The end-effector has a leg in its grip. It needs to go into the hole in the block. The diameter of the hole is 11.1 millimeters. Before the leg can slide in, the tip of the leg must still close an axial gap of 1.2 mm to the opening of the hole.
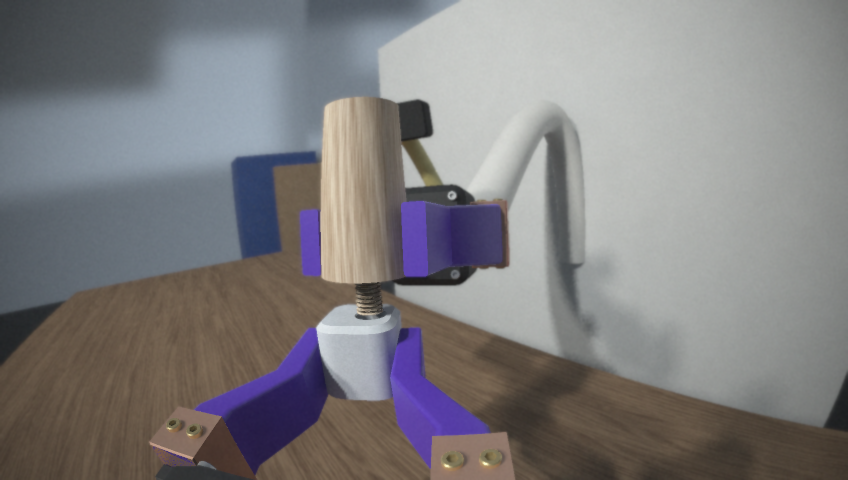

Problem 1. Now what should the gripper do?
It's lined up and straight, so slide it straight in.
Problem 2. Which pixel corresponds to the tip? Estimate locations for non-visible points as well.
[370, 311]
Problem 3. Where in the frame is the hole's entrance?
[370, 314]
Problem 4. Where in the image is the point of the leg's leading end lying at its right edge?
[383, 310]
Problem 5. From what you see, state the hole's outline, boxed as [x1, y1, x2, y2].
[355, 309, 386, 319]
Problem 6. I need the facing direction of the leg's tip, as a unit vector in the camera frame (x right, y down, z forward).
[0.04, 0.99, 0.10]
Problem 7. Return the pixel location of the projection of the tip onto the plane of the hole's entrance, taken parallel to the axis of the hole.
[370, 314]
